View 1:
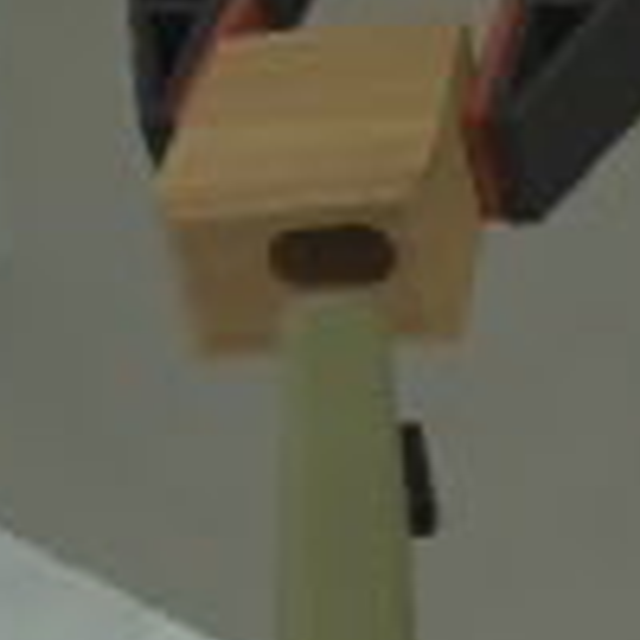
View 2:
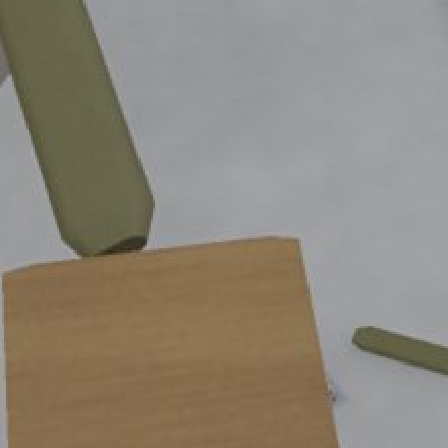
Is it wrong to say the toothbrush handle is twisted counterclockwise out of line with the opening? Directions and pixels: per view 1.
Yes
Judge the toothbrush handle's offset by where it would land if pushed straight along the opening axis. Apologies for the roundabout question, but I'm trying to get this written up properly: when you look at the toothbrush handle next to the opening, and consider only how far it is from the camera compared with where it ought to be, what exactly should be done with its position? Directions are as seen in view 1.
Move it closer to the camera
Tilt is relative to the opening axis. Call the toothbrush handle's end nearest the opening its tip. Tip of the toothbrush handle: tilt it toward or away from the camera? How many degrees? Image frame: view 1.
Toward, 7°
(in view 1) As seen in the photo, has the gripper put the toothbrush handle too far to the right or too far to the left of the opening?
It has put it too far to the right.
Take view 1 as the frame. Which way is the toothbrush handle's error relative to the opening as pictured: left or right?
Right
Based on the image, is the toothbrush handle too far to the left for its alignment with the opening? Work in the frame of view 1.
No
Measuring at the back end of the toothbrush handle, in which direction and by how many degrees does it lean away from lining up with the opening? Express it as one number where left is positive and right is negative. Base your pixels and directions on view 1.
-8°
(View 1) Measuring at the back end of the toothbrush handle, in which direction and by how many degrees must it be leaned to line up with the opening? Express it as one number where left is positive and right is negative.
+8°
